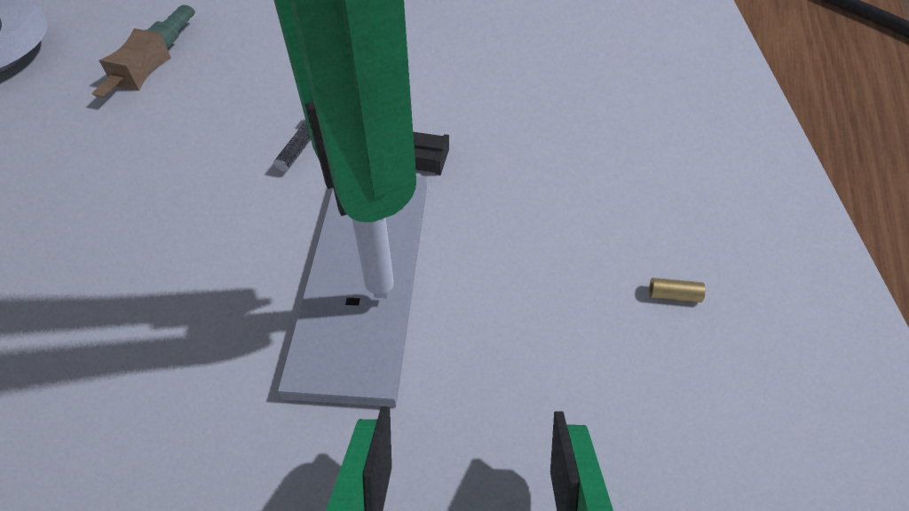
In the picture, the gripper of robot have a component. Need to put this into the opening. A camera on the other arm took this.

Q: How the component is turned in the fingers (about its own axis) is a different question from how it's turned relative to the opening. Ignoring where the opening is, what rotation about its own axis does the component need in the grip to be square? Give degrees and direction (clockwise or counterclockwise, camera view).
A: 30° counterclockwise
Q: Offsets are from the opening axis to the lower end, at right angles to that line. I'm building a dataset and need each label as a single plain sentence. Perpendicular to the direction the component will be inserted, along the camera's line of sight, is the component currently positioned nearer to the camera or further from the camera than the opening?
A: It is positioned nearer to the camera.
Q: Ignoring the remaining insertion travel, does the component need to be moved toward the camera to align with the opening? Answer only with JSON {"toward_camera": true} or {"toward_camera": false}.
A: {"toward_camera": false}
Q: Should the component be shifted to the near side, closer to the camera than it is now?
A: No
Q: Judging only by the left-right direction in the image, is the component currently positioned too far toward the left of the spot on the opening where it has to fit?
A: No
